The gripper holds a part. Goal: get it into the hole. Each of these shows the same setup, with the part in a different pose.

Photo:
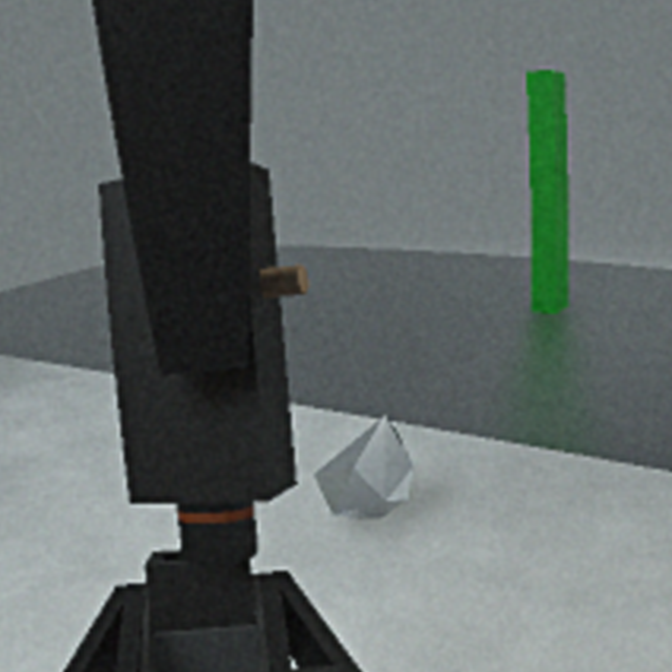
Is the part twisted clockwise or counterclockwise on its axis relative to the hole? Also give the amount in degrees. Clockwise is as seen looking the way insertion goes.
24° clockwise
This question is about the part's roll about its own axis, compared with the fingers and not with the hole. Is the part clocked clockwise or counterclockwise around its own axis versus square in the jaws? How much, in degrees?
24° clockwise
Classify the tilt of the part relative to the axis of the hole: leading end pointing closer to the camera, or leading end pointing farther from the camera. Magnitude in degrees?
5° farther
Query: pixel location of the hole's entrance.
(198, 554)
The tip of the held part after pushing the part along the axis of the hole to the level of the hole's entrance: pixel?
(220, 559)
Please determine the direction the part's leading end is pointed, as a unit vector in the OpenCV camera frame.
[0.09, 0.99, 0.13]

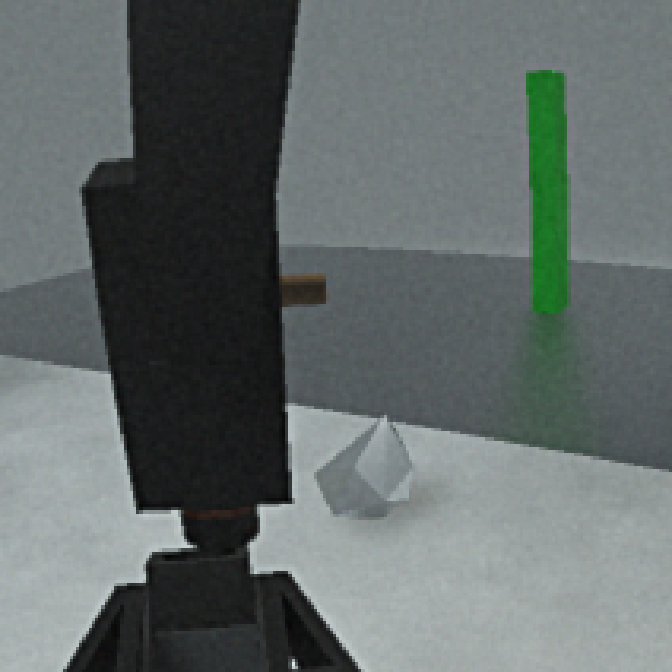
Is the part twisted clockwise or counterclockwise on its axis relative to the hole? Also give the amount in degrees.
4° clockwise
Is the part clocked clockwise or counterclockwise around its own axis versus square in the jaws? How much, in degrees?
4° clockwise
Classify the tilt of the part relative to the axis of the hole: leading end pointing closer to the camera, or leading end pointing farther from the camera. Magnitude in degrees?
31° farther
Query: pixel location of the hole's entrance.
(198, 554)
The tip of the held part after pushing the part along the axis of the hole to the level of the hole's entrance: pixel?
(223, 555)
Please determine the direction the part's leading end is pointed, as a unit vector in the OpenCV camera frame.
[0.03, 0.83, 0.56]

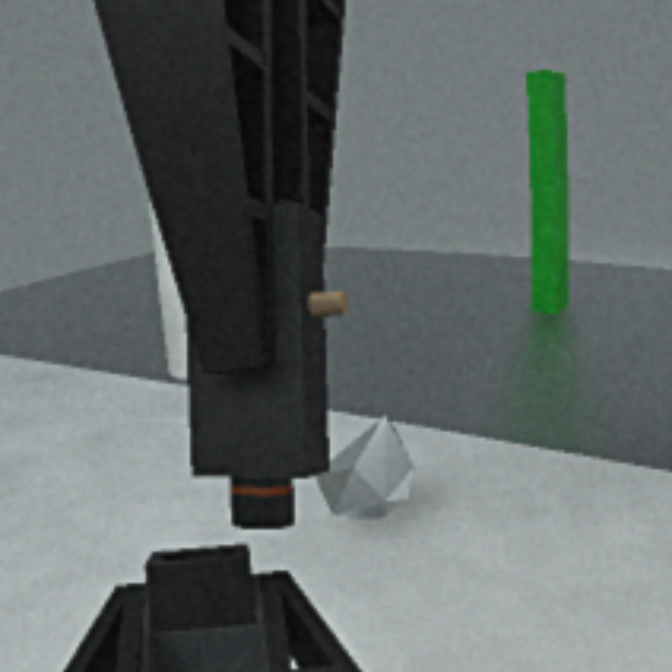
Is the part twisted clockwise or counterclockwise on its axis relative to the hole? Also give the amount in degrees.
27° clockwise
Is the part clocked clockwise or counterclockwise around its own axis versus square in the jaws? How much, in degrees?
0°
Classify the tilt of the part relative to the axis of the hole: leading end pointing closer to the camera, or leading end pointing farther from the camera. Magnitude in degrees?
2° farther
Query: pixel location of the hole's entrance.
(198, 554)
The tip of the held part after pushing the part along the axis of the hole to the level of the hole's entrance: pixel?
(263, 527)
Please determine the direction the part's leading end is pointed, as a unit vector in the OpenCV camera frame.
[0.03, 1.00, 0.07]

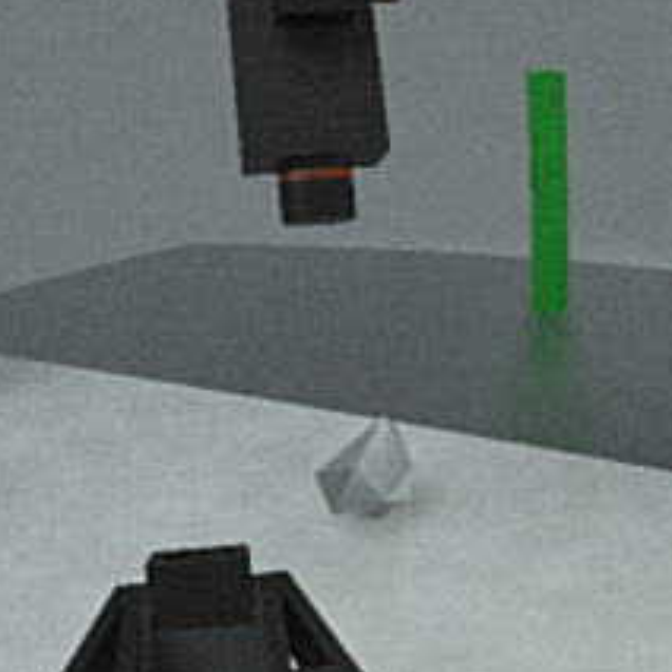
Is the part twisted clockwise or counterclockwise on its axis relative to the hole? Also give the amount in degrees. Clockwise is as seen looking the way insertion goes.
1° counterclockwise
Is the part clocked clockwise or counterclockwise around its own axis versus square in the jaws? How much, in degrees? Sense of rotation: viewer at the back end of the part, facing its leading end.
1° counterclockwise
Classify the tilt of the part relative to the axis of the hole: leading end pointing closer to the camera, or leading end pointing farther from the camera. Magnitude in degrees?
3° farther
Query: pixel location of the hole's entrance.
(198, 554)
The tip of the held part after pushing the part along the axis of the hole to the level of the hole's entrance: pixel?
(345, 542)
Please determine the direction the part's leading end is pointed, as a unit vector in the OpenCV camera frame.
[0.10, 0.99, 0.11]
